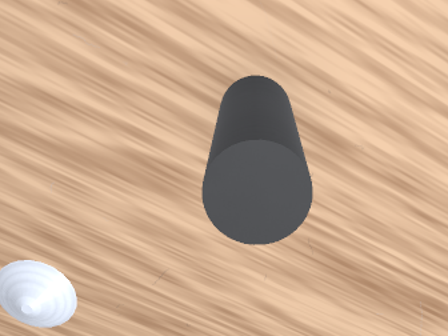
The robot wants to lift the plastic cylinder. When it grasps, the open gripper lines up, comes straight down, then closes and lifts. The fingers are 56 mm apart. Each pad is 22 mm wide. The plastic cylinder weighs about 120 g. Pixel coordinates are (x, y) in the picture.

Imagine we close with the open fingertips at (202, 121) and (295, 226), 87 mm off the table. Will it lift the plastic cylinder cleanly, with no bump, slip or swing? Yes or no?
Yes
